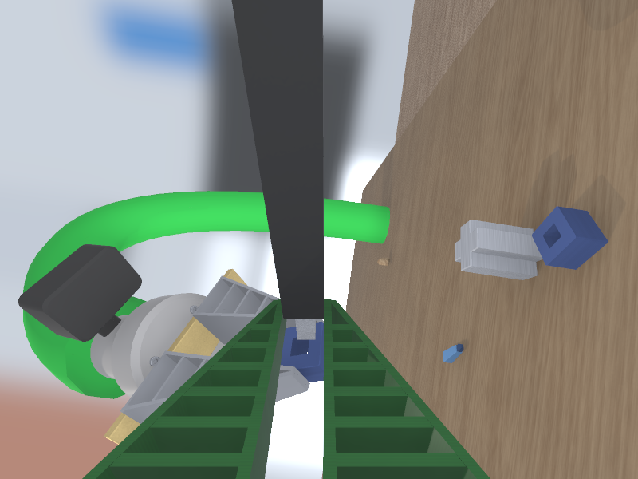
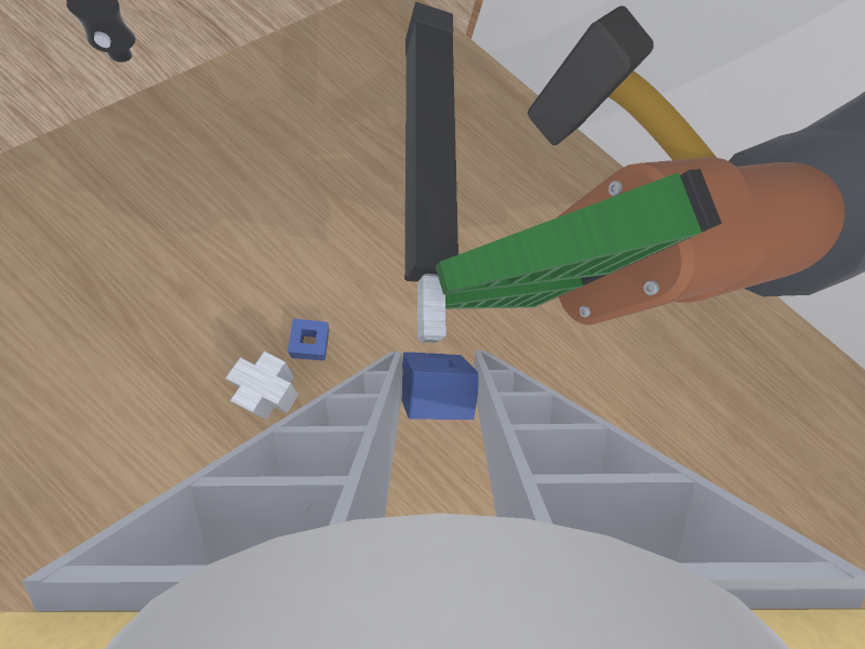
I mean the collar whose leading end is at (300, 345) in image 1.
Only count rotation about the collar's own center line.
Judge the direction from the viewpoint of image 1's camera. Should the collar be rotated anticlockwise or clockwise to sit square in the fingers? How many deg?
13.5 deg clockwise
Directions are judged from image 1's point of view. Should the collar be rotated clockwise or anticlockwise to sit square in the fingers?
Clockwise
